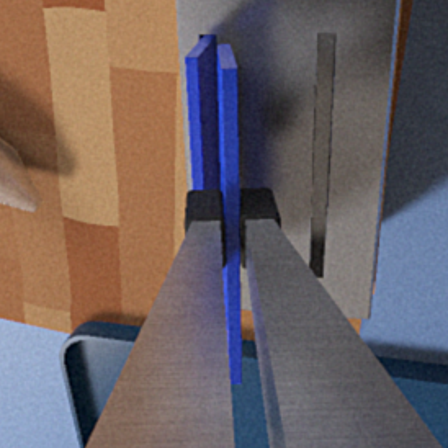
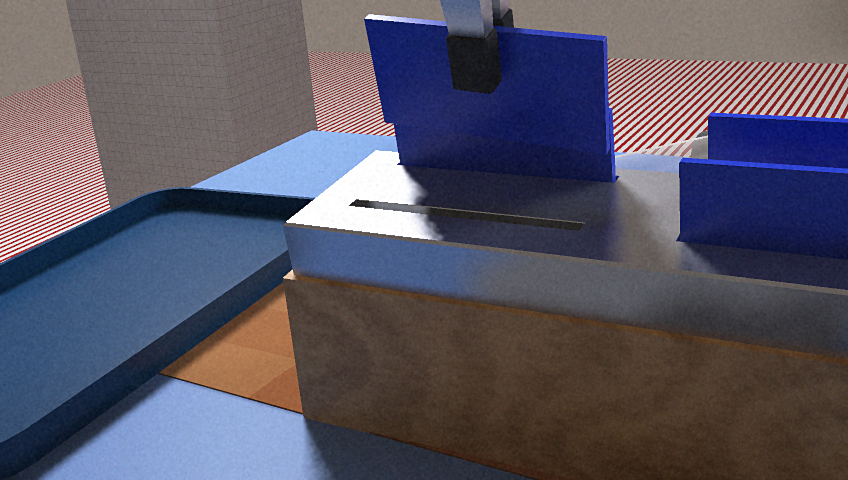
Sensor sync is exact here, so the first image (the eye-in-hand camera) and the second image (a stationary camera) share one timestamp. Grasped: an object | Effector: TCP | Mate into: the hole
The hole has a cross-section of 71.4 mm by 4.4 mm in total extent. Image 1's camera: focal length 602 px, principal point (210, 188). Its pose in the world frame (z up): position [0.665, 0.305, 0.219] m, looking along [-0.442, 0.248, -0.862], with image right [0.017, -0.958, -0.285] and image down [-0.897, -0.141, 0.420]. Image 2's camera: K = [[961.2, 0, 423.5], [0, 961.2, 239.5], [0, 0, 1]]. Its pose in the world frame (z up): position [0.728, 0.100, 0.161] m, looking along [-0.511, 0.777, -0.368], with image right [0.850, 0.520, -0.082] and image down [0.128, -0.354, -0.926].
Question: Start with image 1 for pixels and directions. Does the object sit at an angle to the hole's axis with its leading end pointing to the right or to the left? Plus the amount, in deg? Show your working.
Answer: Leading end at (226, 183)
30 mm back along its center line: (231, 231)
If it were straight, that would be at (205, 242)
The difference has a component of 24.1 px to the right
At about 4.72 px/mm, that's 24.1 / 4.72 = 5.1 mm
Its back end leans asin(5.1 / 30) = 10° that way, so its leading end points to the left
So: 10° left
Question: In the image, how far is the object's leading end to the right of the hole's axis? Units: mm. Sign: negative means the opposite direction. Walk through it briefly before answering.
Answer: Leading end at (226, 183), hole at (321, 167)
Gap along the axis ≈ 13.9 mm
Pushed straight in, it lands at (234, 162)
Its miss has a component of 86.4 px to the left
Scale that way ≈ 3.66 px/mm
Offset = 86.4 / 3.66 = 23.6 mm
So: -23.6
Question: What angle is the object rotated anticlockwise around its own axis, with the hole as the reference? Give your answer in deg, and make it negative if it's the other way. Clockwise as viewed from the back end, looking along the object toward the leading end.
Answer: 0
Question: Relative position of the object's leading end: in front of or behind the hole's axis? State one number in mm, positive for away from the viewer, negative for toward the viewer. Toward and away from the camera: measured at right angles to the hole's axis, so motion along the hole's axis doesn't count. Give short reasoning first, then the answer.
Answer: Image 1: leading end at (226, 183), hole at (321, 167)
Image 2: leading end at (491, 135), hole at (460, 213)
Let g be the gap along the axis, d the offset away from image 1's camera, and s the offset to the right in image 1
s ≈ -23.6 mm
In image 1 it looks 4.5 mm out along the axis: 0.4 g + 0.9 d + 0.16 s = 4.5
In image 2 it looks 21.4 mm out along the axis: 0.9 g + 0.27 d - 0.34 s = 21.4
Solving: g = 14.0 mm, d = 3.0 mm
So: 3.0
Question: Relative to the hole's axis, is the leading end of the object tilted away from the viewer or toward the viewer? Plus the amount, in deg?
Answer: 7° away
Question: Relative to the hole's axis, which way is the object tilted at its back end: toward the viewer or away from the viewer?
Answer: Toward
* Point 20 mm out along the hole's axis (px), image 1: (320, 200)
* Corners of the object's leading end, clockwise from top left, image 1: (217, 44), (229, 44), (234, 301), (224, 301)
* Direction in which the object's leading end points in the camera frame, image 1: [-0.01, -0.35, 0.94]
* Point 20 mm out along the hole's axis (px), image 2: (451, 147)
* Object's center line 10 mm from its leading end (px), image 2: (488, 106)
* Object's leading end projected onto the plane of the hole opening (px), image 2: (496, 178)
